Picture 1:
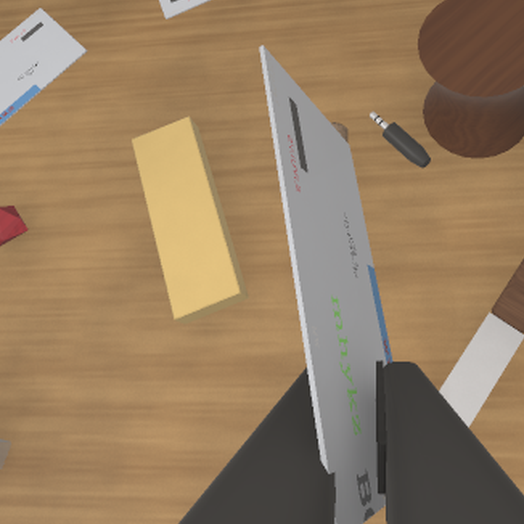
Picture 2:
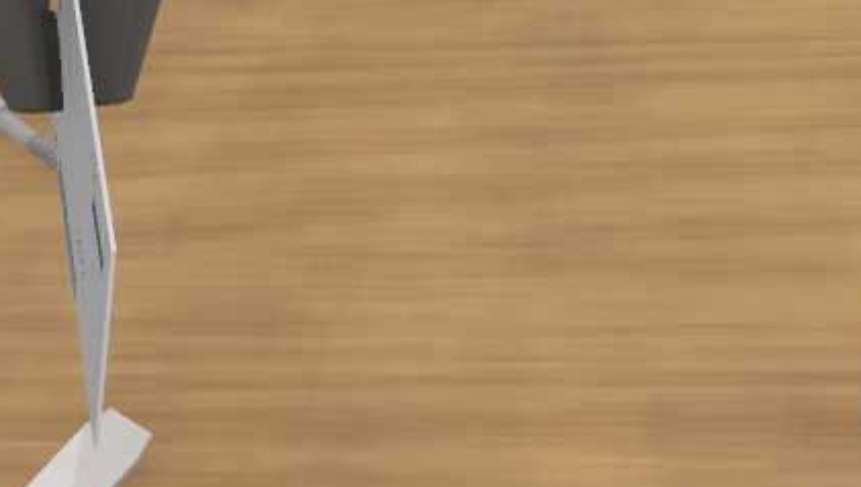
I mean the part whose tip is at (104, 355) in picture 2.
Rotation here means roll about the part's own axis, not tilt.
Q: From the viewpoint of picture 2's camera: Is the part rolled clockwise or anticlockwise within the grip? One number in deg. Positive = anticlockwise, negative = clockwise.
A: -17
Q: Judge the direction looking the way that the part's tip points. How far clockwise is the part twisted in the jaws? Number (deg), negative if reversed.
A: -17
